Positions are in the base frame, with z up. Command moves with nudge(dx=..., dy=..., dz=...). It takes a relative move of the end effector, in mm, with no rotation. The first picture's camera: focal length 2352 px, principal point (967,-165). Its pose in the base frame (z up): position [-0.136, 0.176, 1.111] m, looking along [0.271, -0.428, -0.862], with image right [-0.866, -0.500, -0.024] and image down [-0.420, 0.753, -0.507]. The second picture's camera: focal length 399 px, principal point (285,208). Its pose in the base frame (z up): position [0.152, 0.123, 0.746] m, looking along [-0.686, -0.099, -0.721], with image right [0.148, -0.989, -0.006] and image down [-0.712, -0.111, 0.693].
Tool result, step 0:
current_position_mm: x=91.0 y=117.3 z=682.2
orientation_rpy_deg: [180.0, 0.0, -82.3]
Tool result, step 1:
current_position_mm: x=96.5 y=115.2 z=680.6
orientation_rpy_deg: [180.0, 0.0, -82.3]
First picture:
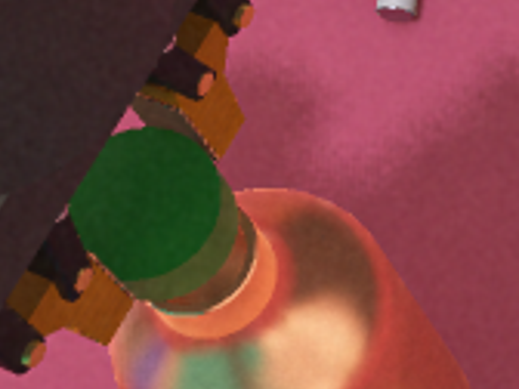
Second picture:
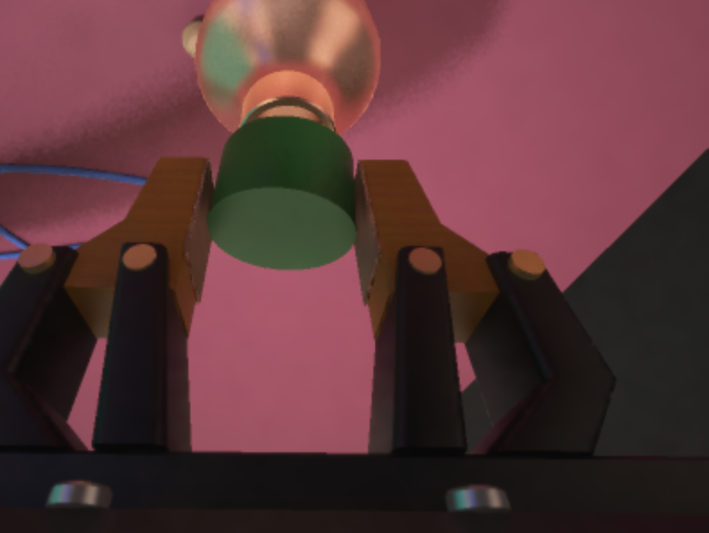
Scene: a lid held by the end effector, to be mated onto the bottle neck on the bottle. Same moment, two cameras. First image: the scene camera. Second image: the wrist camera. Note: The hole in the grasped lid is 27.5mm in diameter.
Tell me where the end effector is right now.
x=96.5 y=115.2 z=680.6
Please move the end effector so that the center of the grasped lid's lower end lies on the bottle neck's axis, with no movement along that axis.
nudge(dx=-2.9, dy=-0.5, dz=0.0)
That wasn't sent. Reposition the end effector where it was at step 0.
nudge(dx=-5.5, dy=2.1, dz=1.6)
